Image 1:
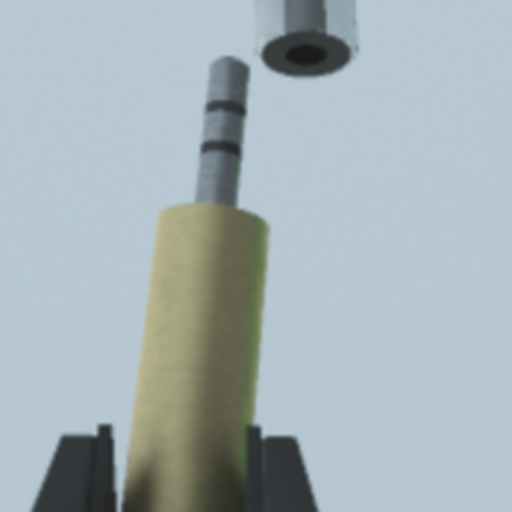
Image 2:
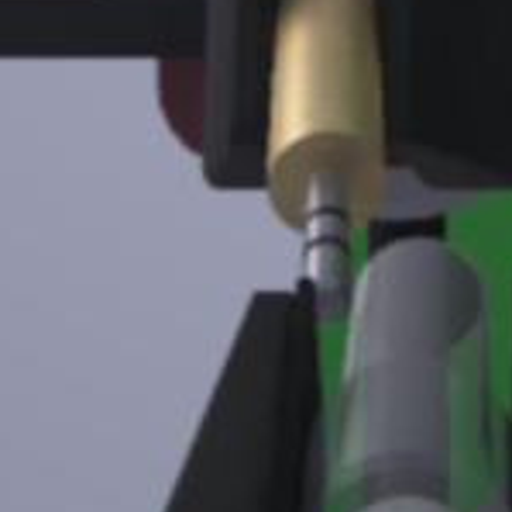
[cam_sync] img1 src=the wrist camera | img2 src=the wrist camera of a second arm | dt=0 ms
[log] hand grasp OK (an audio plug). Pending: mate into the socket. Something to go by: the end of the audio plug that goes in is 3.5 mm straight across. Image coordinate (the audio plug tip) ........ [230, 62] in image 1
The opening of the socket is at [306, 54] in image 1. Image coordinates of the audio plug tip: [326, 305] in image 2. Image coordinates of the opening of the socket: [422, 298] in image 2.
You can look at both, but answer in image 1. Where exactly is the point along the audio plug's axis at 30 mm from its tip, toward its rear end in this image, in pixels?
[191, 437]
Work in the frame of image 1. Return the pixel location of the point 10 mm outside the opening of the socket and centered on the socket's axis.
[309, 161]
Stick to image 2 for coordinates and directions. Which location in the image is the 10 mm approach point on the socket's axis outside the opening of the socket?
[427, 219]
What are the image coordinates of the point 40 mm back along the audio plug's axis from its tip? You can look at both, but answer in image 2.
[326, 18]
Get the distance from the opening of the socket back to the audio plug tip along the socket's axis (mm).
2 mm
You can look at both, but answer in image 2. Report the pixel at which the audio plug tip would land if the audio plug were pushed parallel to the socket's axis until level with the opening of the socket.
[324, 319]
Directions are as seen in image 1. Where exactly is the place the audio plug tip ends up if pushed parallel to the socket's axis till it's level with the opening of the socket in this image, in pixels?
[230, 45]
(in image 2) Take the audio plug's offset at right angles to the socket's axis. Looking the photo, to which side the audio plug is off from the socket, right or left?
Left
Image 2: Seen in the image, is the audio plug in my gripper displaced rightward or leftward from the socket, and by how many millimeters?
Leftward, 6 mm
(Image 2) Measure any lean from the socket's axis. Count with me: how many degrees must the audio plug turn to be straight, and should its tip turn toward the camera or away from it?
4.3 degrees, toward the camera.
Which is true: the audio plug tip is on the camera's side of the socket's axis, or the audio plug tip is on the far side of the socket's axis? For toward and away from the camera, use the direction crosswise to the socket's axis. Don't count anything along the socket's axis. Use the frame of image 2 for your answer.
Far side
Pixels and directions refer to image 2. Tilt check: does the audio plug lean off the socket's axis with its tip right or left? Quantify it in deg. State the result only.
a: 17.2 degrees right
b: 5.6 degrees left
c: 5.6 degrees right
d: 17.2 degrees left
c
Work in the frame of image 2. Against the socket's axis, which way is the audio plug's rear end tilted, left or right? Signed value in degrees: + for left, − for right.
+5.6
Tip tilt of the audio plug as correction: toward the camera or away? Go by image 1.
As correction, the tip should be tilted 4.7° away from the camera.
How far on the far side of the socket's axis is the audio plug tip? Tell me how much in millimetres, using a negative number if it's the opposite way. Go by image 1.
-2
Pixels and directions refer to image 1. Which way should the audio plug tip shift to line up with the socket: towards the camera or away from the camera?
Away
